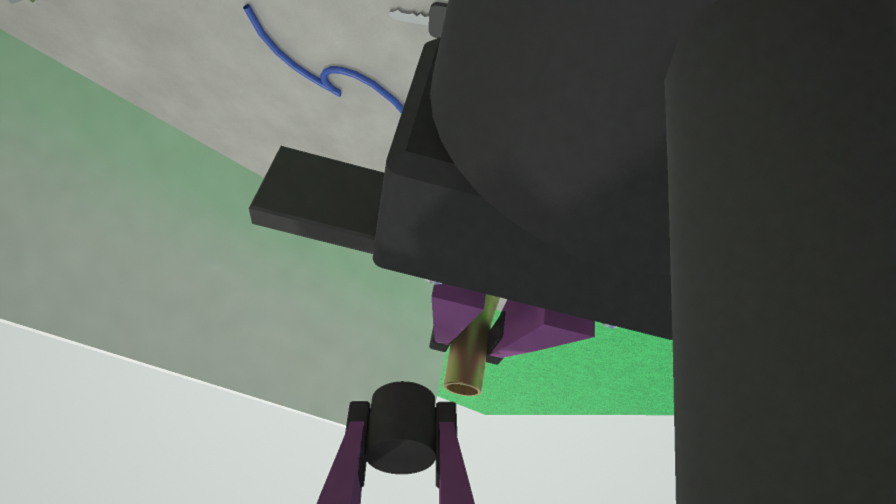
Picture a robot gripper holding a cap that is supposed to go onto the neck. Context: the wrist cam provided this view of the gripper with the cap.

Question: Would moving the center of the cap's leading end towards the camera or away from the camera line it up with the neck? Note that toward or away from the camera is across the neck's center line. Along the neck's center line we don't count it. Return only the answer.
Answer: towards

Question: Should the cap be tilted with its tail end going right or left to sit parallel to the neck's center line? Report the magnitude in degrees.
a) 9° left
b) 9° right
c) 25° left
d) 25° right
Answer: a

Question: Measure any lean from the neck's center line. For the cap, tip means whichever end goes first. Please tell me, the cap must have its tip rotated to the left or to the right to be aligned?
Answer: To the right.

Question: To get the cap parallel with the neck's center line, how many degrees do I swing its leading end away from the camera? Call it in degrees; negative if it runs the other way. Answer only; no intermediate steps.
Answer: -18

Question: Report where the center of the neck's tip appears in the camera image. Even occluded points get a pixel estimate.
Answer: (462, 389)

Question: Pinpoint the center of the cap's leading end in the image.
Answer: (403, 399)

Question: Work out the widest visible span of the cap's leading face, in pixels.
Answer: 64

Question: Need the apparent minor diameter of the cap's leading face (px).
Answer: 36

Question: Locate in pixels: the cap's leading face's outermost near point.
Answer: (404, 380)

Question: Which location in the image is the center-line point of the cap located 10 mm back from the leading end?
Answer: (401, 434)

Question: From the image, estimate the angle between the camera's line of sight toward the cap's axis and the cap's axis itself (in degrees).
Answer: 57

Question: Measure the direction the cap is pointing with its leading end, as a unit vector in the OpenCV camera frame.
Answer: [-0.01, -0.63, 0.78]

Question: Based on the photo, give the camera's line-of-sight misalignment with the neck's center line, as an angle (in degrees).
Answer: 72

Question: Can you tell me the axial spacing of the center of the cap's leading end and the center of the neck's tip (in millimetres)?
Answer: 4.8

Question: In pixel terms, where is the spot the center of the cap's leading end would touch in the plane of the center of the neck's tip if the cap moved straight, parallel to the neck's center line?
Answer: (407, 382)

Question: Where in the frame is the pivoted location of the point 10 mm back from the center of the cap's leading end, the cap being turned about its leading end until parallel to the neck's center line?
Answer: (395, 438)
